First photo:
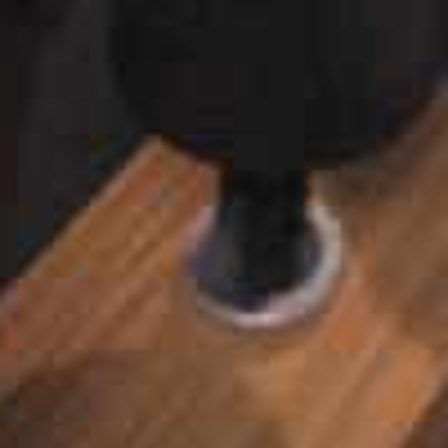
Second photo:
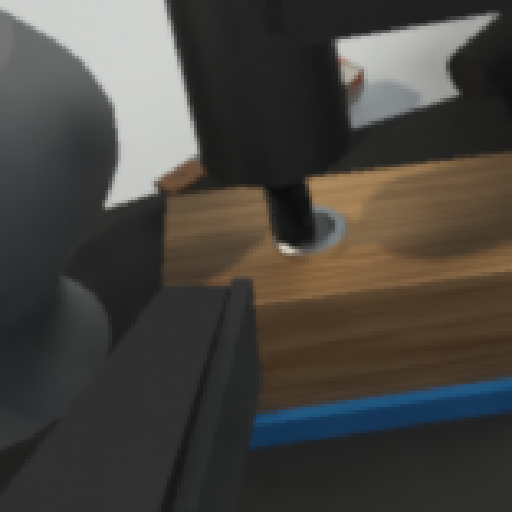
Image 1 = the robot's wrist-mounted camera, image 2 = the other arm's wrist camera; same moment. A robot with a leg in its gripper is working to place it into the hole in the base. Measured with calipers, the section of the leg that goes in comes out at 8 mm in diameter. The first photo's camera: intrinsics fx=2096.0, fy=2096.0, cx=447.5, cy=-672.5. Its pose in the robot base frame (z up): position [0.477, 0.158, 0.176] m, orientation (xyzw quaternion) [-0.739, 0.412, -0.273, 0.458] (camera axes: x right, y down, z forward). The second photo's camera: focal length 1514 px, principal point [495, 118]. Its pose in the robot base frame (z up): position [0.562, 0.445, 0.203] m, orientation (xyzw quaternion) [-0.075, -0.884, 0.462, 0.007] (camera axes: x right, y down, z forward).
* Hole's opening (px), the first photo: [265, 249]
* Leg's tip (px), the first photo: [263, 215]
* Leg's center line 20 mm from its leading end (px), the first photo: [277, 34]
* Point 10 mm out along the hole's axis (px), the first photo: [263, 159]
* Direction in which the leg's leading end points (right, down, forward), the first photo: [-0.09, 0.90, 0.43]
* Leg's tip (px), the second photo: [295, 234]
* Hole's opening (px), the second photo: [308, 227]
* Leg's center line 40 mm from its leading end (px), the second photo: [255, 37]
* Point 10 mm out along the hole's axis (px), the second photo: [301, 183]
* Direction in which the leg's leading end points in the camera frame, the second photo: [0.10, 0.85, 0.52]
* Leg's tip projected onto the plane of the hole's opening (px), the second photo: [295, 236]
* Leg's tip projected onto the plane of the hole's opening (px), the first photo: [263, 218]
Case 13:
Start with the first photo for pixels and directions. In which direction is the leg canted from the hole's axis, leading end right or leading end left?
Left
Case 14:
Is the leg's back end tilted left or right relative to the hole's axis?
Right
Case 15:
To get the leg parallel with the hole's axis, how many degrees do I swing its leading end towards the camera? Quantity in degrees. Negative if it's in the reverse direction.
0.6
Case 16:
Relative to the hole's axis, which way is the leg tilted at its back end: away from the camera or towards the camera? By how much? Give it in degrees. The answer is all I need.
Towards, 0.6°
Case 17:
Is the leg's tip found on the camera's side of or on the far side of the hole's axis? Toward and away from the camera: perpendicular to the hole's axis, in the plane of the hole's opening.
Far side
